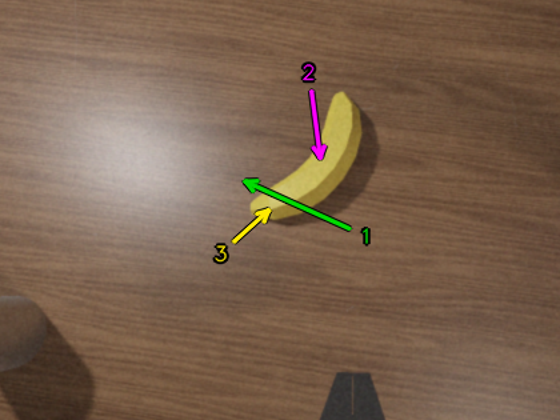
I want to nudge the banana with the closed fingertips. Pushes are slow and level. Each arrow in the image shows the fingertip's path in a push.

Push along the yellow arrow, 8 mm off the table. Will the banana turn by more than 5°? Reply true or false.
false
